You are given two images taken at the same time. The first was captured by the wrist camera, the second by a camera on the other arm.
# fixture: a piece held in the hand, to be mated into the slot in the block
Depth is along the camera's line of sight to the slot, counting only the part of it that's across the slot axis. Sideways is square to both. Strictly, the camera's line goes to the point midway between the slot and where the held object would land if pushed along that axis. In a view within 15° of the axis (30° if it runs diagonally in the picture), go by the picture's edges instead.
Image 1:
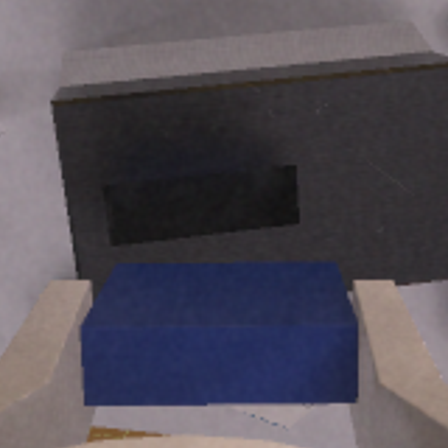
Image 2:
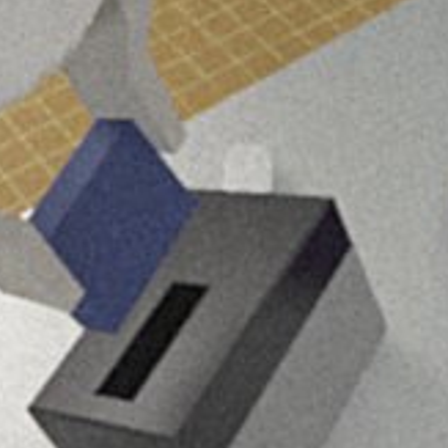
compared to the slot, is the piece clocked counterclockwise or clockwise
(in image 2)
clockwise
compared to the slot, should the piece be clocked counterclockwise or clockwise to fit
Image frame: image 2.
counterclockwise
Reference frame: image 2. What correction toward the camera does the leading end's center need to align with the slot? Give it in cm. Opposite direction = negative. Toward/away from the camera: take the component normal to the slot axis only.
-0.7
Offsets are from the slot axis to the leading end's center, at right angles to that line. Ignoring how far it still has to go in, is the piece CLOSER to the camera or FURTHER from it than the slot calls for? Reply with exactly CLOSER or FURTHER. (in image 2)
CLOSER
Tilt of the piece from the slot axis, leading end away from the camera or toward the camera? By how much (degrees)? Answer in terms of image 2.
0.1 deg away
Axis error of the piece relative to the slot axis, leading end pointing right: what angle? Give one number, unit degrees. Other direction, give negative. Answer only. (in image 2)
9.2
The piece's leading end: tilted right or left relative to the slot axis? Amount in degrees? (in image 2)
9.2 deg right
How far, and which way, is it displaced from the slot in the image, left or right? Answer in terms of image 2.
7 mm right
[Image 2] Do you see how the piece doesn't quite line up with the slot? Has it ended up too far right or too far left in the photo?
It's ended up too far right.
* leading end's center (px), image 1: (226, 294)
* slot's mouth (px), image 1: (203, 205)
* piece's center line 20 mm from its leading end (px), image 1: (223, 333)
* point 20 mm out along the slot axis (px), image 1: (210, 234)
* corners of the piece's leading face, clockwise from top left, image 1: (116, 263), (335, 260), (335, 325), (119, 327)
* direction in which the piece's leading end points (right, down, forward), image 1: [0.00, -0.18, 0.98]
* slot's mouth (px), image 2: (153, 338)
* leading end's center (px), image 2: (141, 266)
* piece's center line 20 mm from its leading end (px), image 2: (99, 217)
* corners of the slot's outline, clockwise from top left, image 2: (172, 280), (212, 285), (132, 402), (92, 394)
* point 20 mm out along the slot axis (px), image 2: (124, 290)
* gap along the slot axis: 2.9 cm
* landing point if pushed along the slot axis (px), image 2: (183, 338)
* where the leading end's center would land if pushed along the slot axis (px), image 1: (214, 243)
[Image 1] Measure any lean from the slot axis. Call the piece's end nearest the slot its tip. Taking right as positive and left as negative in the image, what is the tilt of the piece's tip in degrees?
6.6°
